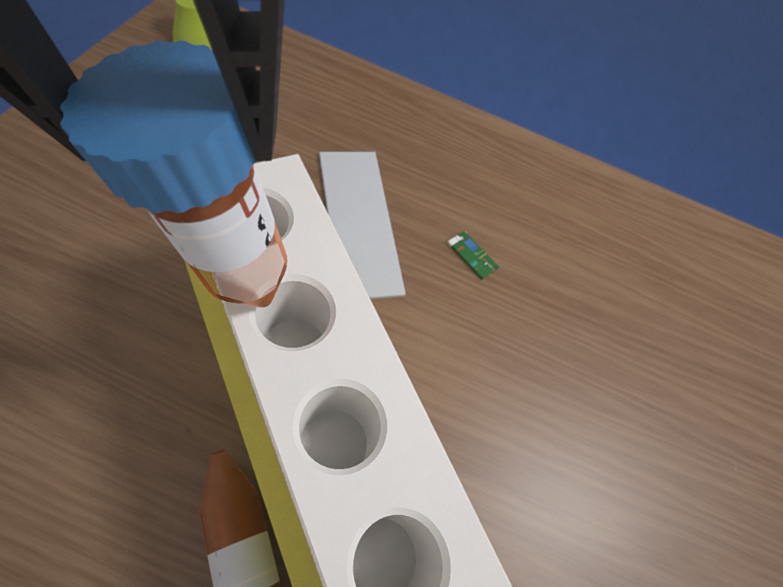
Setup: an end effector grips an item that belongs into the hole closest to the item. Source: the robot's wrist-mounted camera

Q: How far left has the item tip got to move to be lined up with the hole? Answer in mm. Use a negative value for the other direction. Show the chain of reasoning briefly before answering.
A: Bottom at (263, 299), hole at (293, 310)
Gap along the axis ≈ 3.4 mm
Pushed straight in, it lands at (263, 303)
Its miss has a component of 28.7 px left
Scale that way ≈ 2.78 px/mm
Offset = 28.7 / 2.78 = 10.3 mm
Final answer: -10.3
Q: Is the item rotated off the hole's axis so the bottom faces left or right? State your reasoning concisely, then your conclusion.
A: Bottom at (263, 299)
50 mm back along its center line: (217, 214)
If it were straight, that would be at (250, 214)
The difference has a component of 33.1 px left
At about 3.95 px/mm, that's 33.1 / 3.95 = 8.4 mm
Its back end leans asin(8.4 / 50) = 10° that way, so its bottom points right
Final answer: Right
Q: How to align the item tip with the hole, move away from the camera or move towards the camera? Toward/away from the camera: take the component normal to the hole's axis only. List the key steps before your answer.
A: Bottom at (263, 299), hole at (293, 310)
Gap along the axis ≈ 3.4 mm
Pushed straight in, it lands at (263, 303)
Its miss has a component of 10.1 px away from the camera
Scale that way ≈ 2.43 px/mm
Offset = 10.1 / 2.43 = 4.2 mm
Final answer: Towards
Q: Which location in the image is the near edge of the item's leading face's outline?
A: (263, 307)
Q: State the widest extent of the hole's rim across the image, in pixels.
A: 76
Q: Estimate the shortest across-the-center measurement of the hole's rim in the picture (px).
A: 67
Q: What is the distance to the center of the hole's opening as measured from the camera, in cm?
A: 17.1 cm
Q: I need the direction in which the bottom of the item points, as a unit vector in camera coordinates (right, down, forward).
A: [0.00, 0.46, 0.89]
